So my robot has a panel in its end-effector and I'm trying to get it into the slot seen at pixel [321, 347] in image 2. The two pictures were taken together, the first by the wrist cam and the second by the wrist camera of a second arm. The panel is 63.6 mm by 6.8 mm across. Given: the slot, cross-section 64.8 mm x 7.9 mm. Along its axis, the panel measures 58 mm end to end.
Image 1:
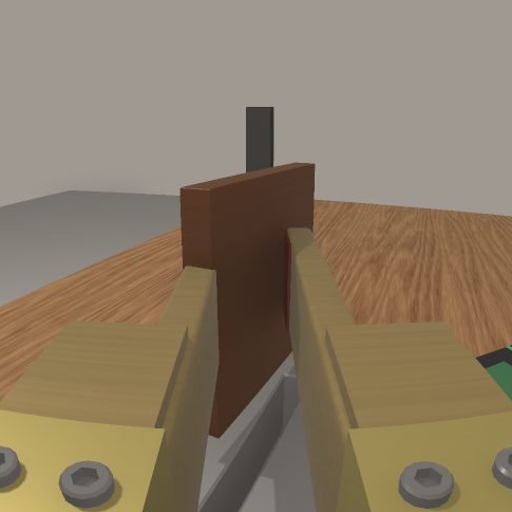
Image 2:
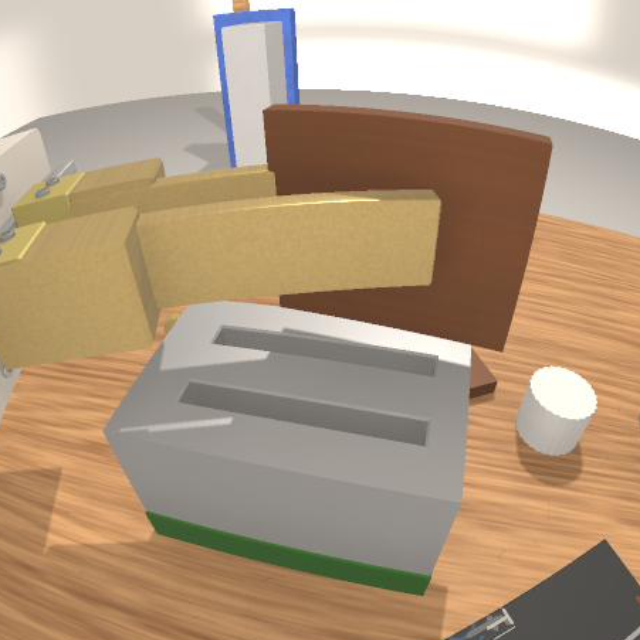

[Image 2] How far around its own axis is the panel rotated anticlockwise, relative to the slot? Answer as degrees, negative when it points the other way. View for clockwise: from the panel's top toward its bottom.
-5

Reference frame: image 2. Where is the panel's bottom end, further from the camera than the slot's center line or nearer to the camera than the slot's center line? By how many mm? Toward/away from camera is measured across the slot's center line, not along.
3.6 mm further

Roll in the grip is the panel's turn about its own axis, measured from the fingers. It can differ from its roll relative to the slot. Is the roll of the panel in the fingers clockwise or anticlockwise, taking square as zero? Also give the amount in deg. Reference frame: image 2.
25° clockwise

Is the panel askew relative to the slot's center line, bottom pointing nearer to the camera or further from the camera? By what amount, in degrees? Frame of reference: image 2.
0°

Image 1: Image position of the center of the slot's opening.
(262, 436)

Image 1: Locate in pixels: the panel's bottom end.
(262, 372)

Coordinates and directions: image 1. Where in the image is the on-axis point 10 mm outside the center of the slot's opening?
(262, 407)

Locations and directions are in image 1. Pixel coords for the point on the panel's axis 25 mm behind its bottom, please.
(262, 293)

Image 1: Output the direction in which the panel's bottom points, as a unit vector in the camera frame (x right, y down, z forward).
[-0.01, 0.97, 0.25]

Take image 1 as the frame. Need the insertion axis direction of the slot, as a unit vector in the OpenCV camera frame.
[-0.01, 0.97, 0.25]

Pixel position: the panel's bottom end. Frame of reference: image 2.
(391, 320)

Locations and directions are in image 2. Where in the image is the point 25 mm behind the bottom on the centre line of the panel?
(397, 241)

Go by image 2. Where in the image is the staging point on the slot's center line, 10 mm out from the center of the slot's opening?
(320, 320)

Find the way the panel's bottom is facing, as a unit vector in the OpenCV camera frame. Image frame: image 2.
[0.05, 0.65, 0.76]

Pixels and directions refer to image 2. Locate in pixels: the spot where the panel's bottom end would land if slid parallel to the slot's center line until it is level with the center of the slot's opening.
(389, 342)

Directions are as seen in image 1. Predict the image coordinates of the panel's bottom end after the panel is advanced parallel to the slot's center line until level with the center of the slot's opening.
(262, 395)
